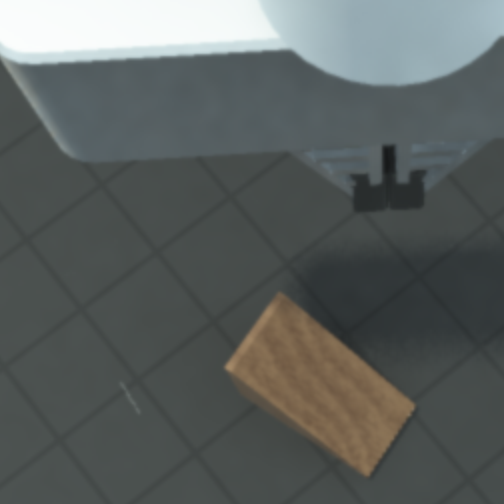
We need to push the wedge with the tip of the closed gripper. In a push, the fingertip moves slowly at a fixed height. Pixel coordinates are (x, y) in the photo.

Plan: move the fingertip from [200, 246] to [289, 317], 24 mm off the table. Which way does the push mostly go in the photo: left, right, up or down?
right

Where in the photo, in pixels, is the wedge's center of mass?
[307, 380]

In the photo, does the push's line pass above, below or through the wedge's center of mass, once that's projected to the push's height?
Above it

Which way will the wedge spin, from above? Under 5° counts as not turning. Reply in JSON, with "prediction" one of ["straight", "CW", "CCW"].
{"prediction": "CW"}
